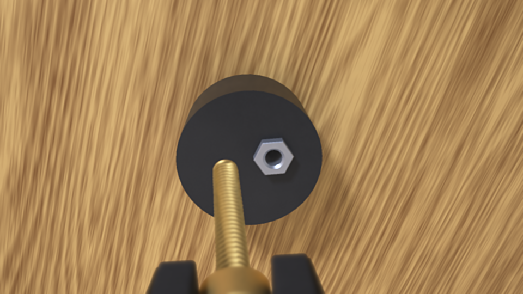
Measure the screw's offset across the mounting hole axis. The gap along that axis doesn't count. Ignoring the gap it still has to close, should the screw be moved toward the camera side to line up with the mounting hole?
No
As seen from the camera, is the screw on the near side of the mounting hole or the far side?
near
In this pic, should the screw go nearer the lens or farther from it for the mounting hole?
Farther
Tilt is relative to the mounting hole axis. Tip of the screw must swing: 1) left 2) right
2
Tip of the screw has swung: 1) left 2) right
1
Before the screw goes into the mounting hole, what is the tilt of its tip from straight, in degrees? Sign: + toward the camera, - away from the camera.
+8°
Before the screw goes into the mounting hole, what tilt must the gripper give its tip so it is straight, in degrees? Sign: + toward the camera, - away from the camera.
-8°
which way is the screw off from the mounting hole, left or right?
left
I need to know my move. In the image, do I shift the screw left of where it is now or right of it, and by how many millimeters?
Right of it, 20 mm
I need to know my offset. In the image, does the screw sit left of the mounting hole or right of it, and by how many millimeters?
Left of it, 20 mm
